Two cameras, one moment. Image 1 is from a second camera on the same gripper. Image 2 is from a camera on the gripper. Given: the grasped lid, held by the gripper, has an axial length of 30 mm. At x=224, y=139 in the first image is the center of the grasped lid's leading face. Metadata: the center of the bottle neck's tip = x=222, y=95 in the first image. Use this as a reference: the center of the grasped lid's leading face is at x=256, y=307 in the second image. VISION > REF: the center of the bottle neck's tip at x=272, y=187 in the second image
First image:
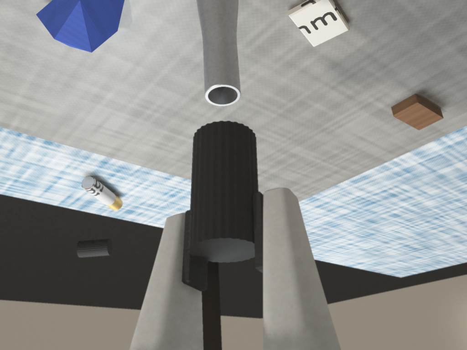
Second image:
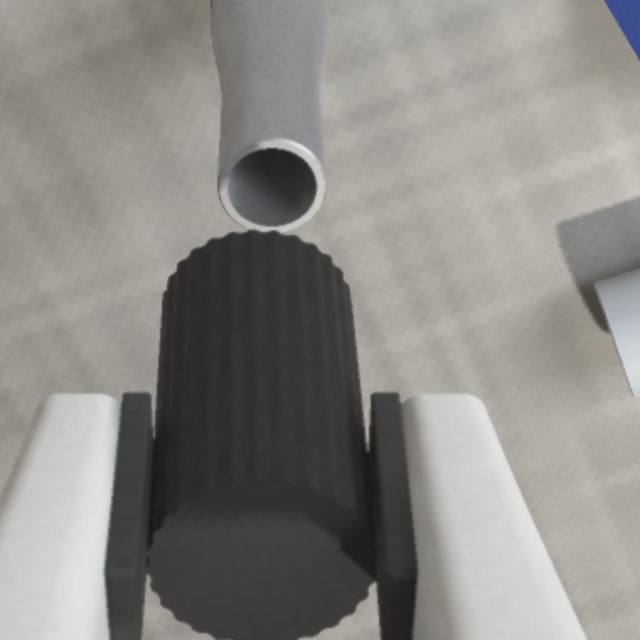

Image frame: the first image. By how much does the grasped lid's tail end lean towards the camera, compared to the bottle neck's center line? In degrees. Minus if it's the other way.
3.2
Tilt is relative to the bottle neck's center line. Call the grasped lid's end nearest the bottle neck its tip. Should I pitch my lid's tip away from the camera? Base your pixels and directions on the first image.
No.
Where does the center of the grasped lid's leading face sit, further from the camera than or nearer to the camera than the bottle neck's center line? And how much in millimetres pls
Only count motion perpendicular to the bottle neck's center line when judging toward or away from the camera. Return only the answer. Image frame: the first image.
nearer, 3.3 mm
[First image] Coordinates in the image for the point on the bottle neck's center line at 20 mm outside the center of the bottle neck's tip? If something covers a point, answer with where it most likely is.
x=226, y=157
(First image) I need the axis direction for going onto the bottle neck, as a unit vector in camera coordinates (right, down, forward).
[-0.06, -0.89, 0.45]
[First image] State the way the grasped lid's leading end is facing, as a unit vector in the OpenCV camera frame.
[-0.01, -0.87, 0.50]
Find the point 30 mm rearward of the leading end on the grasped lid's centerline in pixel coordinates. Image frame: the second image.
x=262, y=561
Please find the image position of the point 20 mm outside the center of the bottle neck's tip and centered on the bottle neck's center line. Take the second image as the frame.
x=273, y=301
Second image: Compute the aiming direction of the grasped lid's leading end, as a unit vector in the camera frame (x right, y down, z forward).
[-0.01, -0.55, 0.83]
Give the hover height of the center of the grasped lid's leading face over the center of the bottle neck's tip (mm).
16.3 mm
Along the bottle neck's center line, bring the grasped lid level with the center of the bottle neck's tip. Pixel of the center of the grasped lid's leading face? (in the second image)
x=257, y=215
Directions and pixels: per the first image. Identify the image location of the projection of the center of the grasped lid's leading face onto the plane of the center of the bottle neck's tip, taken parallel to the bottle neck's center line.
x=221, y=88
